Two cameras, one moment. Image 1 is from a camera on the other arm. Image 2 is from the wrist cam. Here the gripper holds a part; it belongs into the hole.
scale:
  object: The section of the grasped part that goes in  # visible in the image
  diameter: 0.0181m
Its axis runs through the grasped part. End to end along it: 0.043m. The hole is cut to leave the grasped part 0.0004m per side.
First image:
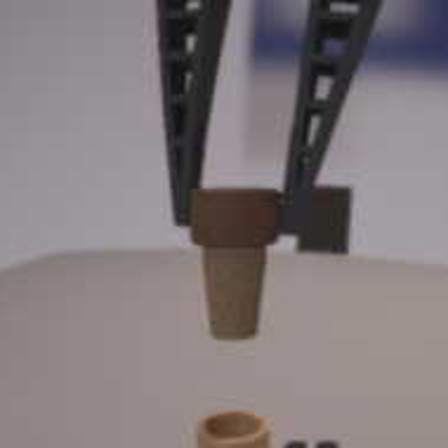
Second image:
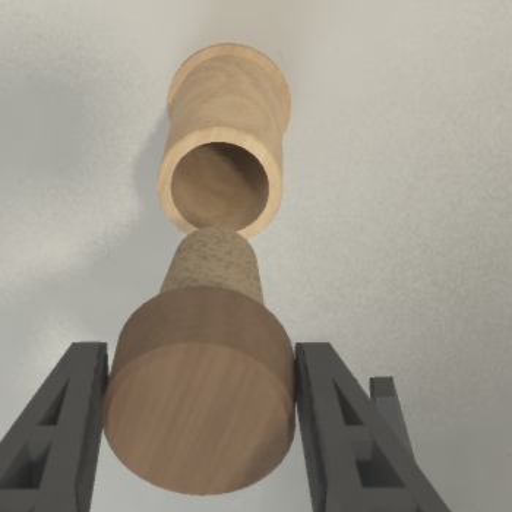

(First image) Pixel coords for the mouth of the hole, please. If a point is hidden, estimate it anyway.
(232, 425)

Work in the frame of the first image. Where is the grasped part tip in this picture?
(234, 334)

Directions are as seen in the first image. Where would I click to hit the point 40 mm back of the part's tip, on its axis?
(235, 199)

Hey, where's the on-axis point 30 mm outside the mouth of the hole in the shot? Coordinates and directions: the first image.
(231, 334)

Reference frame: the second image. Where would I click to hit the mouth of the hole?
(219, 189)

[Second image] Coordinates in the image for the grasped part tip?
(215, 264)

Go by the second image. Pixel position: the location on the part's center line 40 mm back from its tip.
(199, 412)

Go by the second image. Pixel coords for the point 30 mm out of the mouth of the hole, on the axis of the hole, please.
(211, 265)

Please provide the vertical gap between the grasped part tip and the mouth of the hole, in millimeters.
30.2 mm

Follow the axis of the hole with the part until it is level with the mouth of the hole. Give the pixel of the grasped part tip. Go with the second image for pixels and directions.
(223, 187)

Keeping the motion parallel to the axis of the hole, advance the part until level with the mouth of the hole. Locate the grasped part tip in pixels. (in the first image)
(235, 424)

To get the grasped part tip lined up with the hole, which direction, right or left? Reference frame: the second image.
Left

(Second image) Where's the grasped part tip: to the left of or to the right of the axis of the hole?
Right

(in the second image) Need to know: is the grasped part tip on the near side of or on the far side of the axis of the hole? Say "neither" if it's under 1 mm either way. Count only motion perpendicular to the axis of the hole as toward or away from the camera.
neither
